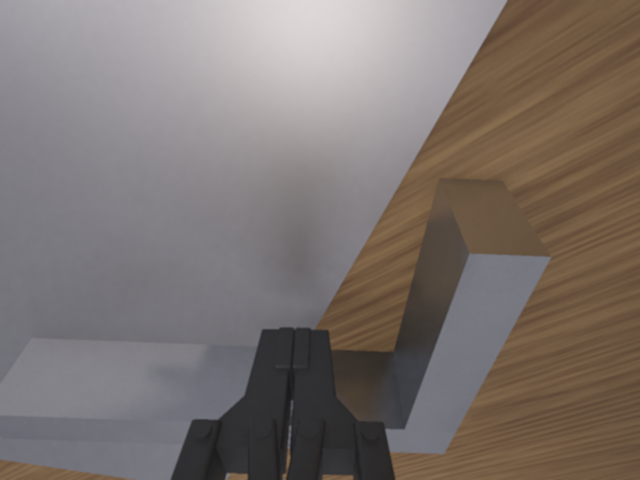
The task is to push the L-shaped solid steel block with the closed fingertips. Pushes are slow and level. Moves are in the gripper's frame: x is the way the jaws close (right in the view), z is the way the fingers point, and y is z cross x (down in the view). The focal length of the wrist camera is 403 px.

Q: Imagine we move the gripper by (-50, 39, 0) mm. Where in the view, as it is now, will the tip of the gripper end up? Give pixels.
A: (173, 403)

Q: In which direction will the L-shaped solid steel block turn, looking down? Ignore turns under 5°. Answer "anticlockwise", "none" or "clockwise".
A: anticlockwise

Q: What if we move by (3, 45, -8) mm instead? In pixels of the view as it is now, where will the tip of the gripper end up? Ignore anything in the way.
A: (309, 432)

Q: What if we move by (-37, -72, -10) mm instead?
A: (90, 165)

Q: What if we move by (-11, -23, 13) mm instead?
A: (261, 265)

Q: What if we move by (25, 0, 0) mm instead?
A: (372, 345)

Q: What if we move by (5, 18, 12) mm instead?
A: (313, 347)
